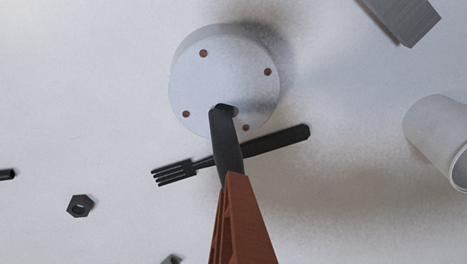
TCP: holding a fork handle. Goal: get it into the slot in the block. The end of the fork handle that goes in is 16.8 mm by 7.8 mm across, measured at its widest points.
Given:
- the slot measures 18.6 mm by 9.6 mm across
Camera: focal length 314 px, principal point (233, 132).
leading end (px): (219, 112)
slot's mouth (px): (226, 110)
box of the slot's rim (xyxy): [213, 103, 238, 117]
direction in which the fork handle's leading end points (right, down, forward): [-0.13, -0.50, 0.86]
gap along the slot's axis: 5.5 mm
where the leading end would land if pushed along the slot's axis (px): (218, 109)
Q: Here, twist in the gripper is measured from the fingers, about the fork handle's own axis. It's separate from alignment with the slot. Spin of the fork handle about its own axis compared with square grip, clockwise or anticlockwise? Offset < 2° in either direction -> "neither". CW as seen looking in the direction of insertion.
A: neither
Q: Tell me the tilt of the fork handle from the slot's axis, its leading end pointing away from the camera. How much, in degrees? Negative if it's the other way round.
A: 0
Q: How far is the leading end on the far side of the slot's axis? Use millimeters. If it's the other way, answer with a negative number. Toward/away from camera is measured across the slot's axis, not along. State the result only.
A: -2.5
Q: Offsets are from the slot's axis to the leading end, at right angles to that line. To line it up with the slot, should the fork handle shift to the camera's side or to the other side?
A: the other side
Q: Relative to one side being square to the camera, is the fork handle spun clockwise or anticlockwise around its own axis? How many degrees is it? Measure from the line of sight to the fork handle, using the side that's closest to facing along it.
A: 27° clockwise
